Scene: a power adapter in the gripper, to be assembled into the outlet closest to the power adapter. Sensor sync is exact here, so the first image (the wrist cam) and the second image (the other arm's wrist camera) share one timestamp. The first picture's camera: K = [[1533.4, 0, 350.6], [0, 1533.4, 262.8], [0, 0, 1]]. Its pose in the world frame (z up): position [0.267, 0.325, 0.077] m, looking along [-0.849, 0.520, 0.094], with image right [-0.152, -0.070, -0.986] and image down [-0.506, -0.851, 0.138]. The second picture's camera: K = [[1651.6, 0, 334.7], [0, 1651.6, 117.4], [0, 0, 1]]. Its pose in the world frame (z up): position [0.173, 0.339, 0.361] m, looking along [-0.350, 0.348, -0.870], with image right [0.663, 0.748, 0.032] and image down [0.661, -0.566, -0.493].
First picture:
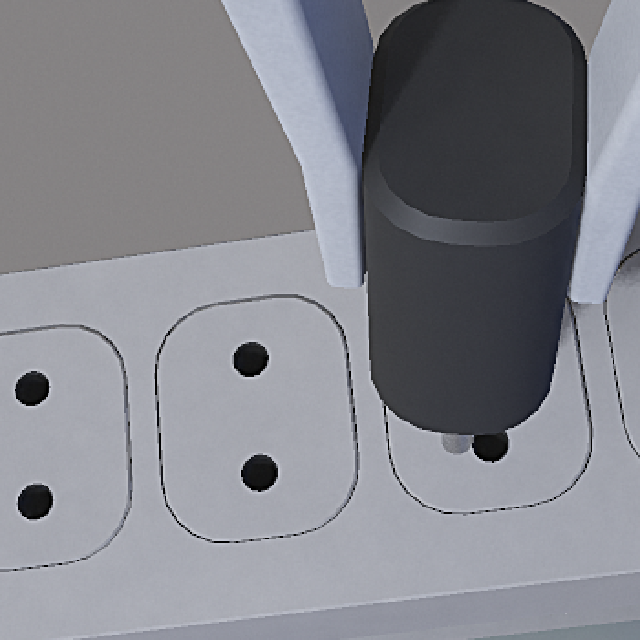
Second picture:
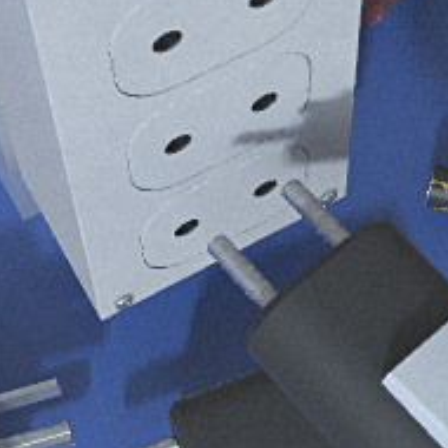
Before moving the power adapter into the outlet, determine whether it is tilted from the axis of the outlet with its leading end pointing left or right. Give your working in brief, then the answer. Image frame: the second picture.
Leading end at [251, 212]
30 mm back along its center line: [361, 329]
If it were straight, that would be at [333, 343]
The difference has a component of 31.4 px right
At about 5.55 px/mm, that's 31.4 / 5.55 = 5.7 mm
Its tail end leans asin(5.7 / 30) = 11° that way, so its leading end points left
So: left
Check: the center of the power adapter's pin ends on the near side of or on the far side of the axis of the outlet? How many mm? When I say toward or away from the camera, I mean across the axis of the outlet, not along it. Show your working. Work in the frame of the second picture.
The second picture: leading end at [251, 212], outlet at [221, 123]
The first picture: leading end at [460, 383], outlet at [482, 385]
Let g be the gap along the axis, d the offset away from the second picture's camera, and s the offset to the right in the second picture
s ≈ -4.2 mm
In the second picture it looks 17.0 mm out along the axis: 0.9 g + 0.44 d = 17.0
In the first picture it looks -3.1 mm across the axis (right is positive): 0.99 d - 0.16 s = -3.1
Solving: g = 20.8 mm, d = -3.8 mm
So: 3.8 mm to the near side
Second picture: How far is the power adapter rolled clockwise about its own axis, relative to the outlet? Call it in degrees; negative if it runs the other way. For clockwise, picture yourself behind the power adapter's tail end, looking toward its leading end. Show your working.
Across its leading end, its midline runs from [205, 247] to [295, 179]
Matched to the outlet, that would run from [204, 251] to [297, 175]
So it's rolled about 10° clockwise
So: 10
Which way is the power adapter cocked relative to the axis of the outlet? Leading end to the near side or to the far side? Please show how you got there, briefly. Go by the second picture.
If it were straight, the power adapter would be seen about 67° from end-on
It's seen about 77° from end-on
Its tail end leans 77 - 67 = 10° to the far side, so its leading end points to the near side
So: near side
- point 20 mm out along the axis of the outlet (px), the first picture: [475, 350]
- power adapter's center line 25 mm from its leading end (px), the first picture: [465, 292]
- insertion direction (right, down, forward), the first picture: [0.14, 0.33, 0.93]
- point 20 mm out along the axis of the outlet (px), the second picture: [272, 203]
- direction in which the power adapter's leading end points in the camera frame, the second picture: [-0.68, -0.70, 0.23]
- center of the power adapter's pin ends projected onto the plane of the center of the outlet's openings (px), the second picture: [198, 127]
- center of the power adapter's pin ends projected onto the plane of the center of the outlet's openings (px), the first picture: [469, 417]
